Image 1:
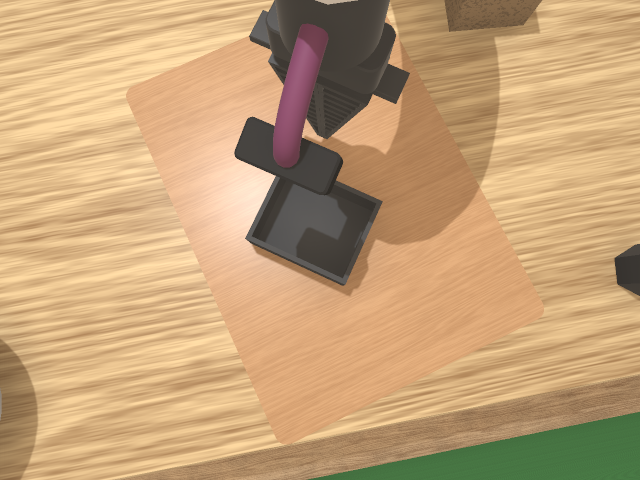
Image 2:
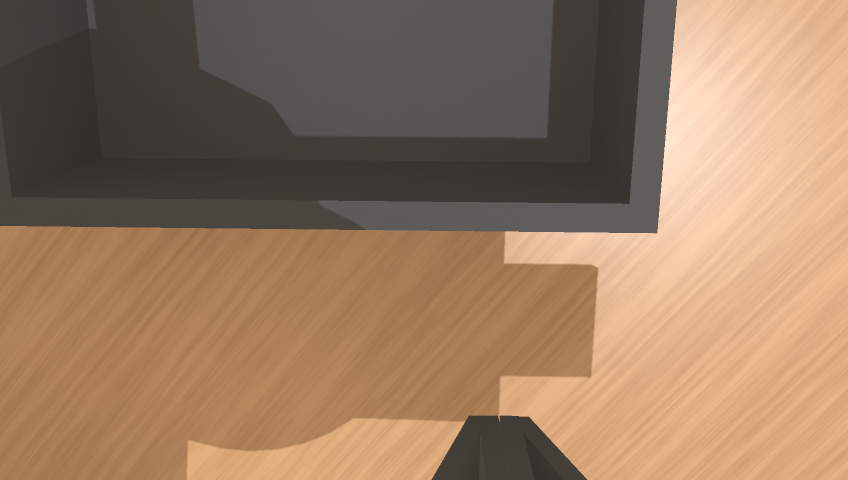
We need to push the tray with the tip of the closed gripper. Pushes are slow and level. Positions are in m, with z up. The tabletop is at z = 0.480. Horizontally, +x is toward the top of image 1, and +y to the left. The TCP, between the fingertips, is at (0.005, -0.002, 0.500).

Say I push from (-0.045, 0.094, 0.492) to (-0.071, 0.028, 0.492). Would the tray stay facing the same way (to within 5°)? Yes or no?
Yes
